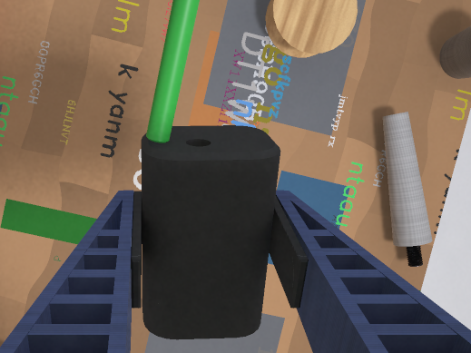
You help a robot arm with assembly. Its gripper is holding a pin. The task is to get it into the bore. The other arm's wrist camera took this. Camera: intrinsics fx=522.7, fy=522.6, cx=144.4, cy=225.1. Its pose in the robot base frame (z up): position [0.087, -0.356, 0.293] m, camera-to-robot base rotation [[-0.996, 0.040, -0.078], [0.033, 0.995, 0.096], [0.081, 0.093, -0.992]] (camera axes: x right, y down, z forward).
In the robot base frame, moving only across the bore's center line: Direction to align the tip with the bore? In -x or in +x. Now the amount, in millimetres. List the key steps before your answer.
Move right ≈ 8.9 mm, along [-0.99, 0.05, 0.14]
Move away from the camera ≈ 0.3 mm, along [-0.15, -0.35, -0.93]
x: 8.9 × -0.99 + 0.3 × -0.15 = -8.9 mm
So: -x, 8.9 mm
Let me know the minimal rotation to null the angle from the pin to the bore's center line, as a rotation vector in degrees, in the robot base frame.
[0, 4, 10]
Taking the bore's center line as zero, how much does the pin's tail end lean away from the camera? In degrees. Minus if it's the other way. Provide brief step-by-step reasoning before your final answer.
If it were straight, the pin would be seen about 73° from end-on
It's seen about 75° from end-on
Its tail end leans 75 - 73 = 2° away from the camera, so its tip points toward the camera
So: 2
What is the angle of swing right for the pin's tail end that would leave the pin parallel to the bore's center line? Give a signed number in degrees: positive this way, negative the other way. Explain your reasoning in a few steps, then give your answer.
Tip at (157, 139)
20 mm back along its center line: (177, 43)
If it were straight, that would be at (157, 41)
The difference has a component of 19.2 px right
At about 5.03 px/mm, that's 19.2 / 5.03 = 3.8 mm
Its tail end leans asin(3.8 / 20) = 11° that way, so its tip points left
So: -11
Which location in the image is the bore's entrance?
(198, 142)
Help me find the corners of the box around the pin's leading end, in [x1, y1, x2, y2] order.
[147, 136, 166, 143]
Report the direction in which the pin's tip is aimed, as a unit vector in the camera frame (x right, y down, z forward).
[-0.19, 0.89, 0.41]
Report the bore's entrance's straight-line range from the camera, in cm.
11.4 cm
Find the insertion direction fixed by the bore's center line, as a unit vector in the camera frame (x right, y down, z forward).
[0.00, 0.90, 0.44]
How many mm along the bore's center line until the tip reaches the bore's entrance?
0.6 mm
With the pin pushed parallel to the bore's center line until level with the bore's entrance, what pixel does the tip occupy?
(157, 142)
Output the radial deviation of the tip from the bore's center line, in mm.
8.9 mm
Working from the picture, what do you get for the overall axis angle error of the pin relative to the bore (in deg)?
11°
